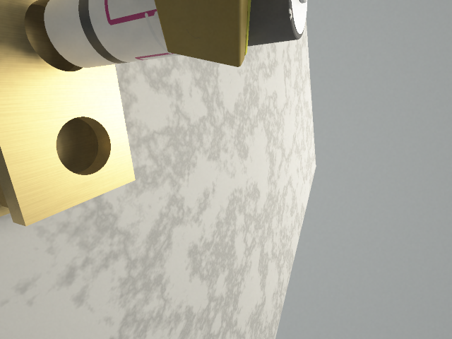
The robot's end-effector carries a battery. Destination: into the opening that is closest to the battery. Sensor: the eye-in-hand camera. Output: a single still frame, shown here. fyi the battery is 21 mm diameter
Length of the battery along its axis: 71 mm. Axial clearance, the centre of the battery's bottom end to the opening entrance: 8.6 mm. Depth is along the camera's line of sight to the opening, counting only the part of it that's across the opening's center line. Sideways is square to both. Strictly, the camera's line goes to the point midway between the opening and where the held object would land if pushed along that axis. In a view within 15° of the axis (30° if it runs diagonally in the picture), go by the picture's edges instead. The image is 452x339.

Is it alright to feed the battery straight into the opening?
Yes. It's lined up and straight, so slide it straight in.
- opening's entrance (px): (61, 37)
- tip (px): (77, 33)
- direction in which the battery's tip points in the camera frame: [-0.90, -0.08, 0.43]
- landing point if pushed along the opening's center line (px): (61, 37)
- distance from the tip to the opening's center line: 0.1 mm
